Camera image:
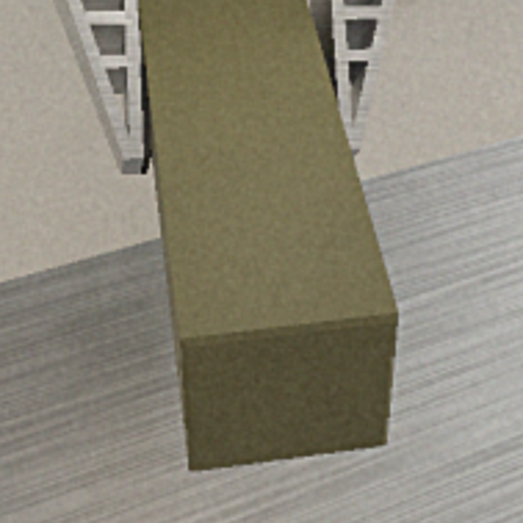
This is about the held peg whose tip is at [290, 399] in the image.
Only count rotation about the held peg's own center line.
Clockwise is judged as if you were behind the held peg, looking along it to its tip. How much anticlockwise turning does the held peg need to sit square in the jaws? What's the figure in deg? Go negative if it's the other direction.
4.9
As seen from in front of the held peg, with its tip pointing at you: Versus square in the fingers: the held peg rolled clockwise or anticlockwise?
anticlockwise
